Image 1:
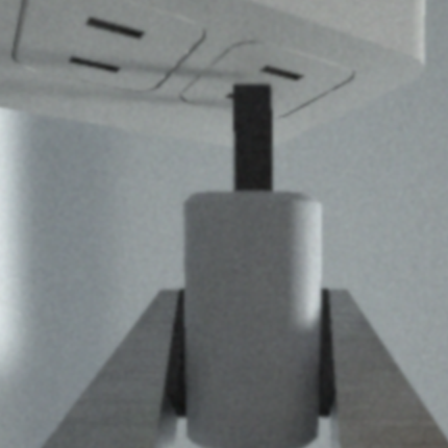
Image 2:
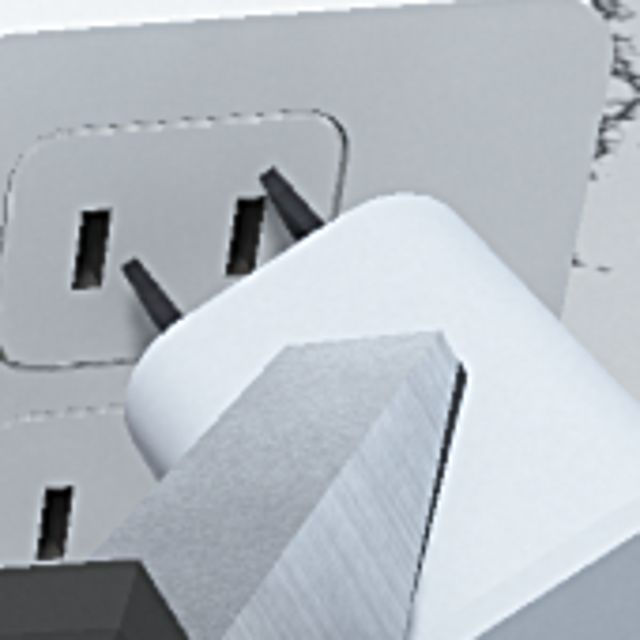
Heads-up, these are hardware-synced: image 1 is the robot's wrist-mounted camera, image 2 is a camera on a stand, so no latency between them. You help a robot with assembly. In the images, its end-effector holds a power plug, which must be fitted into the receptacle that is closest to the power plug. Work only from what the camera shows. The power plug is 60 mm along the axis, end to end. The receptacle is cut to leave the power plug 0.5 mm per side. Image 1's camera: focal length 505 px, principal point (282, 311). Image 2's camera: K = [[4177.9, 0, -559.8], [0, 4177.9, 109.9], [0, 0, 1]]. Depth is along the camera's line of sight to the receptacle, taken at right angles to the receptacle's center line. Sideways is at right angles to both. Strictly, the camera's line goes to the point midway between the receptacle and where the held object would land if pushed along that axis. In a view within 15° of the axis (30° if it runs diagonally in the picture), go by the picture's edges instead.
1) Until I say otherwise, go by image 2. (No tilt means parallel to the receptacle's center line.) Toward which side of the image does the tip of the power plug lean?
Left

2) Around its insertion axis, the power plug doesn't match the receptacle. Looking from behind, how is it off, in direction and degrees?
Counter-clockwise by 32°

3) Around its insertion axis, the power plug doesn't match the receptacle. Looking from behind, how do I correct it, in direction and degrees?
Clockwise by 32°
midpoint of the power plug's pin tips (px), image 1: (254, 96)
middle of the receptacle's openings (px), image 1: (262, 87)
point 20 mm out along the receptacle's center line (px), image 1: (262, 204)
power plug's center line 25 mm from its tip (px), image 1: (254, 239)
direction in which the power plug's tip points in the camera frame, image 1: [0.00, -0.99, -0.10]
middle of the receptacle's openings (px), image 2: (168, 243)
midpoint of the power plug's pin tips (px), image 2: (210, 241)
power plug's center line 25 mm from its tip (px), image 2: (353, 411)
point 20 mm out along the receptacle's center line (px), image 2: (264, 385)
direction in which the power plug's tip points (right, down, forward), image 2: [-0.26, -0.47, 0.85]
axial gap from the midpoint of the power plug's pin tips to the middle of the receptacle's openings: 0.6 mm
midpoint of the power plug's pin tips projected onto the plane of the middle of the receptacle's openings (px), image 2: (207, 237)
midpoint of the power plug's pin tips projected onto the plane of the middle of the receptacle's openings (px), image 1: (254, 93)
